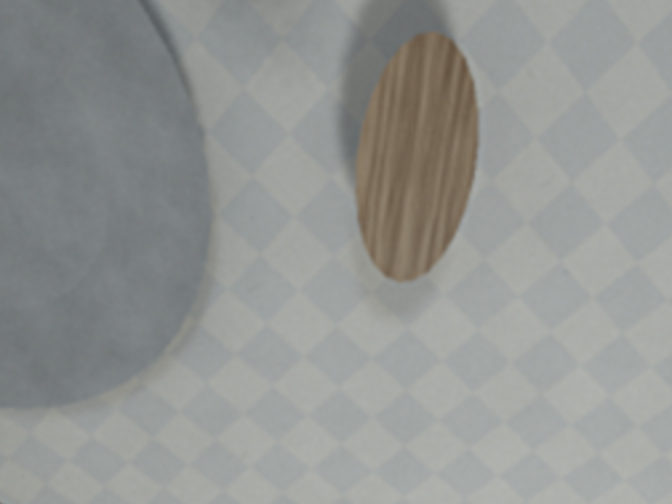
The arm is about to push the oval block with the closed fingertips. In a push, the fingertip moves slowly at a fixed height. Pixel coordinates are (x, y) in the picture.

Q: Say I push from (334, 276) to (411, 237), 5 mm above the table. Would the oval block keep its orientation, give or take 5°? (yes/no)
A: no
